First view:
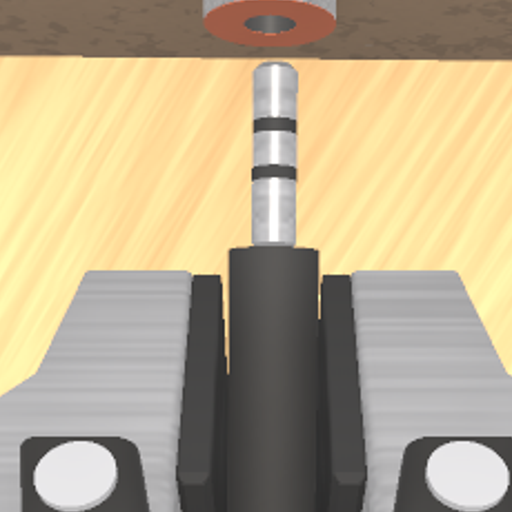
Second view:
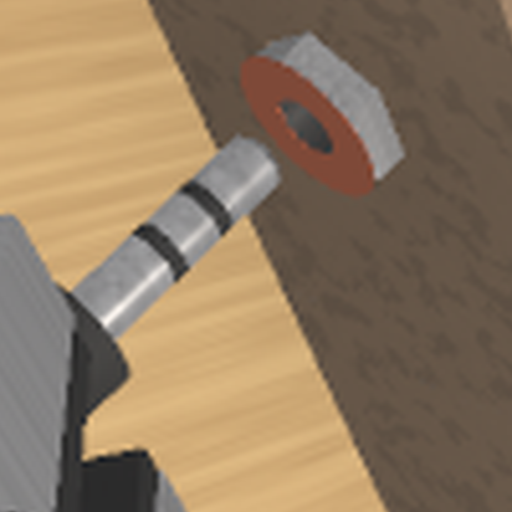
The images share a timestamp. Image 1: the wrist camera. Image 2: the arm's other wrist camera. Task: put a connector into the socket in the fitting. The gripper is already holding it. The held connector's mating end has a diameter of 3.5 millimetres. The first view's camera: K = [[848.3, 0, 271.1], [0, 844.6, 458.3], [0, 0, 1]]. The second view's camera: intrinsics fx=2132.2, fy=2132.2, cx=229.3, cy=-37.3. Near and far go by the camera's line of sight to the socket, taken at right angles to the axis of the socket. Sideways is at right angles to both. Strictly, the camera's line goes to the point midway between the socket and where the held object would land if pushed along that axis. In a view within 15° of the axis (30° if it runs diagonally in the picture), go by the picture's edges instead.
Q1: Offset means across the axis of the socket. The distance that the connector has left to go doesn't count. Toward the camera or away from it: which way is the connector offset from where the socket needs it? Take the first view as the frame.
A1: Away

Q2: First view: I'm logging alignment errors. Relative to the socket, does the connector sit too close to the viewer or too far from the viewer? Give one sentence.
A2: It sits too far from the viewer.

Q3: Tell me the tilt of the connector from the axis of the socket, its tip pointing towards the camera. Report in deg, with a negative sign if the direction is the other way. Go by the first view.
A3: 0
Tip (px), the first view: [275, 65]
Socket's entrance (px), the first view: [270, 24]
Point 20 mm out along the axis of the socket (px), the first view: [267, 293]
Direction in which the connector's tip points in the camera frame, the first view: [0.01, -0.99, -0.14]
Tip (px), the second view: [262, 155]
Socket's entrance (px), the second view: [306, 126]
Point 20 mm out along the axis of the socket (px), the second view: [45, 376]
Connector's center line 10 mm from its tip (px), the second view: [134, 276]
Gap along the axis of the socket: 2.6 mm
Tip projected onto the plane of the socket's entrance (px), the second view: [293, 124]
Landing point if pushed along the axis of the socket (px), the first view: [275, 29]
